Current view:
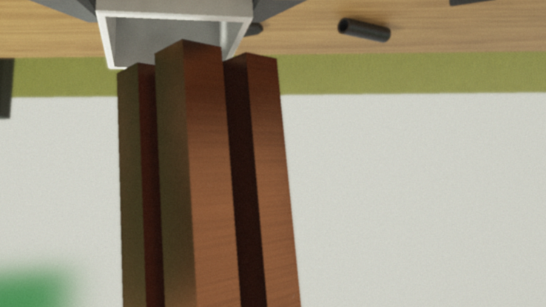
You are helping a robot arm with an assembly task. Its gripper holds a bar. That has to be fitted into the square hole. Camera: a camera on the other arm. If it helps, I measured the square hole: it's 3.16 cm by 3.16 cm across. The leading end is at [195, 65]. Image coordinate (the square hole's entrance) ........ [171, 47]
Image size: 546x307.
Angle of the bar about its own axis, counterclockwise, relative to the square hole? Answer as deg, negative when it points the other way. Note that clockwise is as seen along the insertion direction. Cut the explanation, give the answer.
-31
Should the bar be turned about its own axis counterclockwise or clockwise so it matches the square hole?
counterclockwise
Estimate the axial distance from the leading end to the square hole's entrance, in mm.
4.8 mm
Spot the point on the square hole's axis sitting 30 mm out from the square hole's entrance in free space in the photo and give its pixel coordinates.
[171, 161]
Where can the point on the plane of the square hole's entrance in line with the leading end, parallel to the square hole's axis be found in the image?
[194, 48]
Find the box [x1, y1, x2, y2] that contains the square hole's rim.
[104, 16, 243, 70]
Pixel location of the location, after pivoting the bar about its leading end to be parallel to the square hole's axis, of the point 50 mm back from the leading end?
[197, 269]
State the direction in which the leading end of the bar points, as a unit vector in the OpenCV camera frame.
[-0.06, -0.98, 0.19]
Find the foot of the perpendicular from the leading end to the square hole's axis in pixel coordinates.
[171, 64]
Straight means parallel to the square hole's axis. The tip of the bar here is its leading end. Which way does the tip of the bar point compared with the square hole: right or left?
Left
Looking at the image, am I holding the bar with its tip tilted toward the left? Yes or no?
Yes
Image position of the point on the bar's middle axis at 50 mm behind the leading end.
[207, 266]
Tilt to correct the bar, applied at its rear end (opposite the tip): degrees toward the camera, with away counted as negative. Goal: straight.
5°
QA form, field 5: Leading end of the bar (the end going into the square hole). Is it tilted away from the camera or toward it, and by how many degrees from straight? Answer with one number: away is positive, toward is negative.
-5°
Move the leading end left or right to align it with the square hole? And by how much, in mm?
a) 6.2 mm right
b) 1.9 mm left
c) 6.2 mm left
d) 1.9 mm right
c
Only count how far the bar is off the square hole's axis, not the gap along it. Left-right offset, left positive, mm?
-6.2 mm
